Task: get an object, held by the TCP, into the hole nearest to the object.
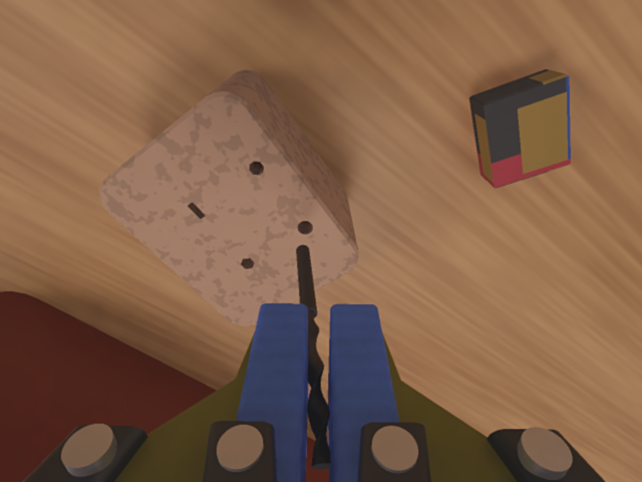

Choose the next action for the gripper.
Tilt the object's back end 4.1° left, pivoting on its leading end. Shift the object 0.0005 m right and 0.0005 m towards the camera. Then slide it straight in.
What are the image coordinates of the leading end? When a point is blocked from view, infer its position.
(302, 249)
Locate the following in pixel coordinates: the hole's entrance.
(305, 227)
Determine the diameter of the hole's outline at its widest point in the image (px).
16 px
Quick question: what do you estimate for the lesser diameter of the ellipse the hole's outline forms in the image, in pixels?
14 px
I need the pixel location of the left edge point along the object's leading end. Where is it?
(295, 249)
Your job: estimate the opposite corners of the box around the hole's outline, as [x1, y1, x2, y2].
[297, 220, 313, 234]
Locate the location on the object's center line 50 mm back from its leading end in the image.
(321, 442)
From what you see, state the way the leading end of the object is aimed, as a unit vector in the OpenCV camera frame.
[-0.09, -0.52, 0.85]
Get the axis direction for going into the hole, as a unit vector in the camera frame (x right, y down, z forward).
[-0.02, -0.52, 0.86]
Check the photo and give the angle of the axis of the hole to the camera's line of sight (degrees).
29.0°
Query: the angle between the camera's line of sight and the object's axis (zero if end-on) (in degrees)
32.6°
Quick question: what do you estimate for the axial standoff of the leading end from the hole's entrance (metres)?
0.0104 m
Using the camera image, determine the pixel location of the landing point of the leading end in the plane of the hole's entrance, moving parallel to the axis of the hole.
(303, 229)
